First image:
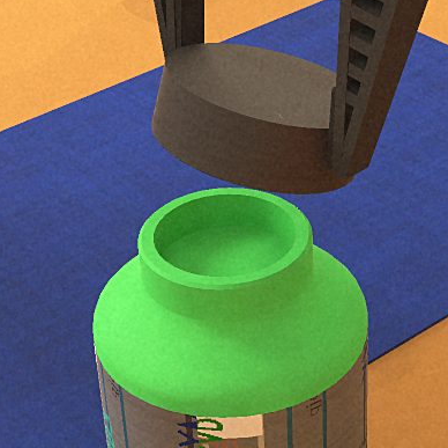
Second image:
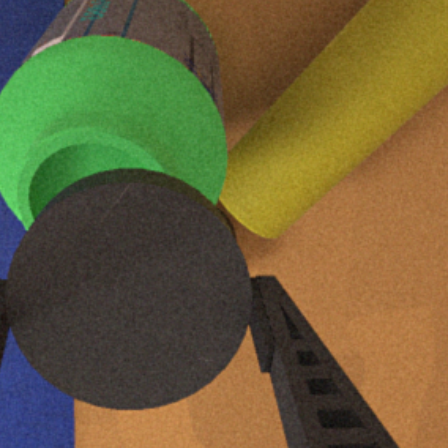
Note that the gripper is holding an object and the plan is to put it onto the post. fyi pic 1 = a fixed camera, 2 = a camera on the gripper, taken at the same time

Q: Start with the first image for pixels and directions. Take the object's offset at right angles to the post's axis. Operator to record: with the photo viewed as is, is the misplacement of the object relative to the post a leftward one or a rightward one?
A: Rightward
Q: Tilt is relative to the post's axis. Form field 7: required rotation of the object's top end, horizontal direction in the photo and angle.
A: Left, 16°
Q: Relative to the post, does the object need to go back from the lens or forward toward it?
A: Back from the lens, 9 mm.
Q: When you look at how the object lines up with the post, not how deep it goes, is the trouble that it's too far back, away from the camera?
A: No
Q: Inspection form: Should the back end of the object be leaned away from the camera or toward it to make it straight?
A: The back end should be leaned 8° toward the camera.
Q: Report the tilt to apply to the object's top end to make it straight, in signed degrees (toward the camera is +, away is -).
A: +8°
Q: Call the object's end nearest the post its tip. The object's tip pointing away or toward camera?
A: toward
